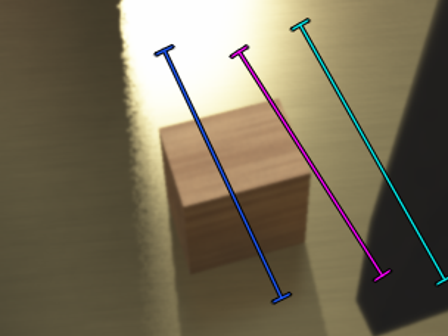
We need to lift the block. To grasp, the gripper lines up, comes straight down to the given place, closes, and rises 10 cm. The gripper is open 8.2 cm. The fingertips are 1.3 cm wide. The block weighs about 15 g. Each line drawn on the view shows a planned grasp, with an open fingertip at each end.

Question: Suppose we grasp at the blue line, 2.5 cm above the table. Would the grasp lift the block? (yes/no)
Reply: yes
